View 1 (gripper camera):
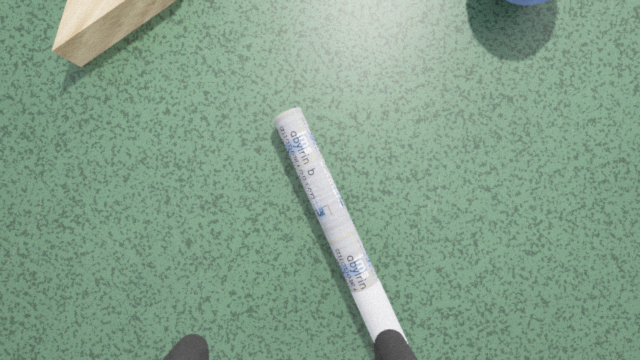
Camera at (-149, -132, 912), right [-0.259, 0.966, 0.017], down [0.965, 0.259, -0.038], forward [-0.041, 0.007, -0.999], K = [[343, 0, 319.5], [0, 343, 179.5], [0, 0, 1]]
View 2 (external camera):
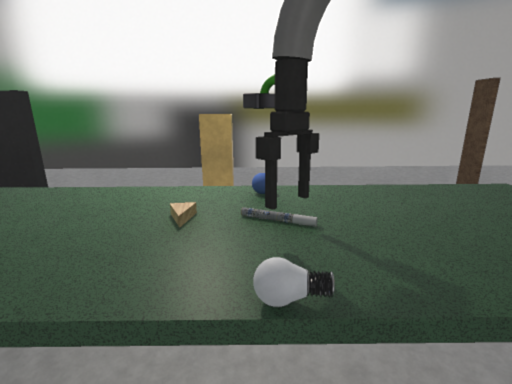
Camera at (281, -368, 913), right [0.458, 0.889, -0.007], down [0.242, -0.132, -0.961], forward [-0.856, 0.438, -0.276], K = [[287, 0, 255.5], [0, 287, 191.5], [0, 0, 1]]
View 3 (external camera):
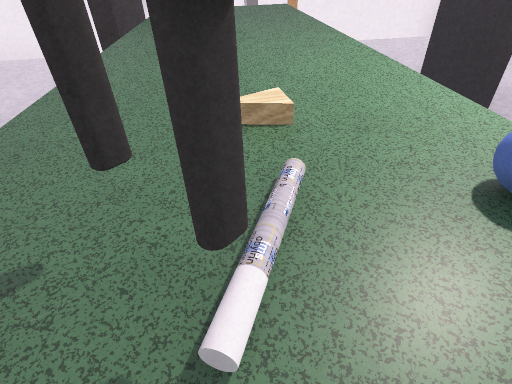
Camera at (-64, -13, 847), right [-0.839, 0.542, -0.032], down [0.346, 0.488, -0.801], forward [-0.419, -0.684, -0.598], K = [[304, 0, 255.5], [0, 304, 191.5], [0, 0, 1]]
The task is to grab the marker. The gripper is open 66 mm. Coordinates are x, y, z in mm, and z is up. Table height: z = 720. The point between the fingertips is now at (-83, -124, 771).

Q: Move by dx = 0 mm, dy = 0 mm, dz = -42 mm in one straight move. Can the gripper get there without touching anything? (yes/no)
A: no

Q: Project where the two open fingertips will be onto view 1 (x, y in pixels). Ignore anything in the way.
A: (234, 318) and (359, 315)

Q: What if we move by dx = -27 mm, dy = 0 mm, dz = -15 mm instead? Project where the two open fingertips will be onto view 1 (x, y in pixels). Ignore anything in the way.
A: (236, 282) and (382, 279)

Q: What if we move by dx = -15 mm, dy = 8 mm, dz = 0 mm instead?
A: (239, 324) and (402, 320)

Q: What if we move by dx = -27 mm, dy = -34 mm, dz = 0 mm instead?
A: (146, 270) and (310, 267)

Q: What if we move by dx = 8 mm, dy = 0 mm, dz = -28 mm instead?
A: (222, 346) and (359, 342)

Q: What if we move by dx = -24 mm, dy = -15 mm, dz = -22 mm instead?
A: (207, 277) and (347, 273)

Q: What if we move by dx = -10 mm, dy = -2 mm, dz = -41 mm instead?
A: (235, 300) and (361, 297)
